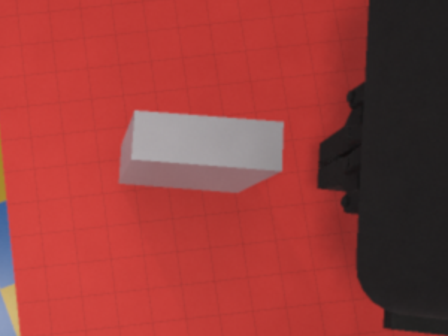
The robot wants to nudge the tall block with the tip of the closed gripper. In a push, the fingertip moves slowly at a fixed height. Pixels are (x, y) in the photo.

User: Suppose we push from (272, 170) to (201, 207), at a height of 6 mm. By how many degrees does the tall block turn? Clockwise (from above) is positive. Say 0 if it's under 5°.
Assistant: 22
